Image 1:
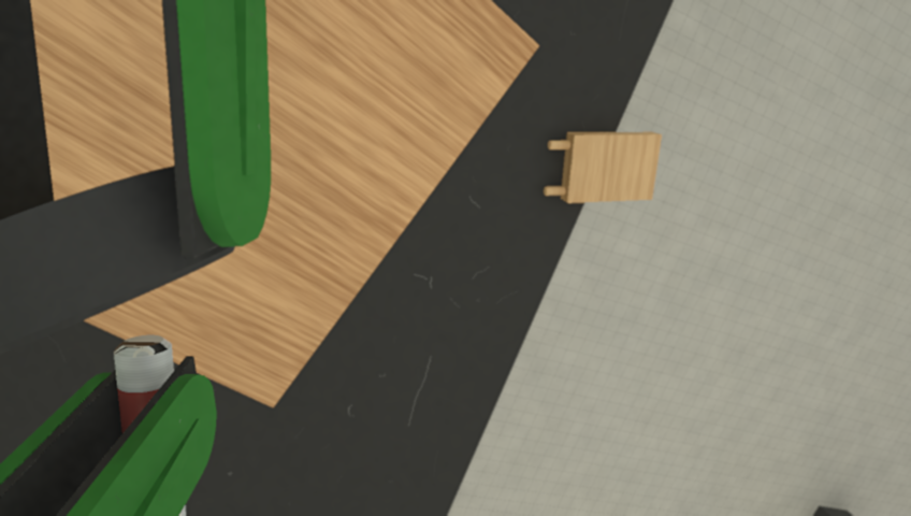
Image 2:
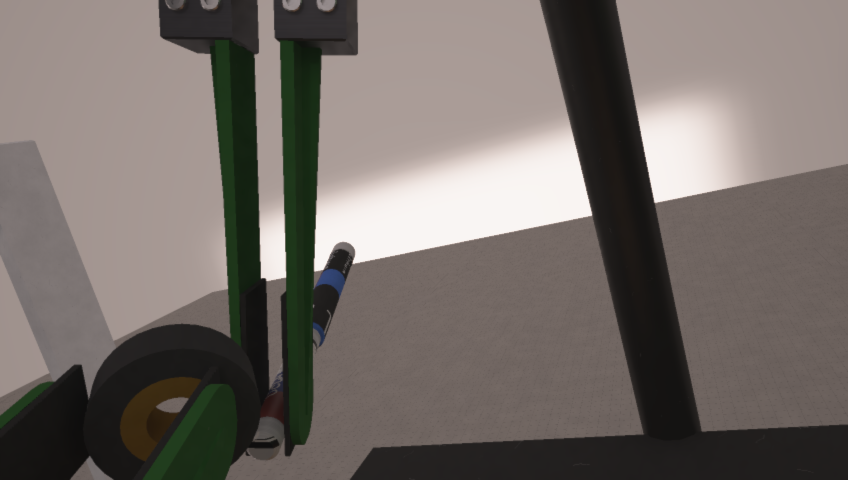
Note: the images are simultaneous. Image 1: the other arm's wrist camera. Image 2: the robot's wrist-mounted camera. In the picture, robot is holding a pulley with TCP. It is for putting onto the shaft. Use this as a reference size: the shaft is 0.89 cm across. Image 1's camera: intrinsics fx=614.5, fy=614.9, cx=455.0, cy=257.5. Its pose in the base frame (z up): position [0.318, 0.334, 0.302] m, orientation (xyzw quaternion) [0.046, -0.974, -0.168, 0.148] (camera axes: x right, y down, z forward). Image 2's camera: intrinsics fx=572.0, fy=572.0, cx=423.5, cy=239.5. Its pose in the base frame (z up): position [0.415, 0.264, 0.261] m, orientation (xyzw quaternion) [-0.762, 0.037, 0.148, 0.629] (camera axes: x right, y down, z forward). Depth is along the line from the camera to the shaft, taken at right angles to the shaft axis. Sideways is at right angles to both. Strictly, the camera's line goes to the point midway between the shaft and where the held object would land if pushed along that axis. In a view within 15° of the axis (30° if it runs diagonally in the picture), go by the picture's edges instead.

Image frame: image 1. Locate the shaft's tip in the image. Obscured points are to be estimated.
[142, 341]

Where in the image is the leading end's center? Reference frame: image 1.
[114, 301]

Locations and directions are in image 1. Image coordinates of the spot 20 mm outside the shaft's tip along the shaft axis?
[132, 226]

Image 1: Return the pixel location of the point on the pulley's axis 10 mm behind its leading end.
[75, 226]

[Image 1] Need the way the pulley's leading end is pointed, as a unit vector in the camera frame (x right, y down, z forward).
[0.37, 0.91, 0.18]

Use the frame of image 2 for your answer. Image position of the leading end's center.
[176, 390]

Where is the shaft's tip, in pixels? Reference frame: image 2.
[261, 449]

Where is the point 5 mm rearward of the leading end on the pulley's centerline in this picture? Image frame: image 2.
[177, 403]

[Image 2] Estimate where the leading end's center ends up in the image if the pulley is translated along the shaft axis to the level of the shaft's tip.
[203, 354]

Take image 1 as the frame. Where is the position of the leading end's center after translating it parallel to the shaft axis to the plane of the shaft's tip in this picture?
[126, 414]

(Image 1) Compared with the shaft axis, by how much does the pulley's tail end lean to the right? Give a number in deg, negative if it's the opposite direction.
-20

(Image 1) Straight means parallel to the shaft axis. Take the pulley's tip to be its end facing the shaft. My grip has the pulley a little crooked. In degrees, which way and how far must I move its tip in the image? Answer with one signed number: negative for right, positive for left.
20°

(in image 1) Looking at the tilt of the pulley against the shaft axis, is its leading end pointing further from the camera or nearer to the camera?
Nearer

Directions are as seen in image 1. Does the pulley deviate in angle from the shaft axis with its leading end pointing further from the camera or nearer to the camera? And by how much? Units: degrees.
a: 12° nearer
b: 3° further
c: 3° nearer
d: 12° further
a

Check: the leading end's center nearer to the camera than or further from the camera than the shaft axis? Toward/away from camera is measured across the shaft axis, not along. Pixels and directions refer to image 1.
Nearer

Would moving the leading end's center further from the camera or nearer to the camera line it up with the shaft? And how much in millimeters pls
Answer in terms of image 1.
Further, 29.4 mm

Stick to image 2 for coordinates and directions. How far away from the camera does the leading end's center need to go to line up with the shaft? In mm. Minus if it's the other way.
17.8

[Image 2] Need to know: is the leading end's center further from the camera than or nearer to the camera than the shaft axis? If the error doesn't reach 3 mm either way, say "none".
Nearer
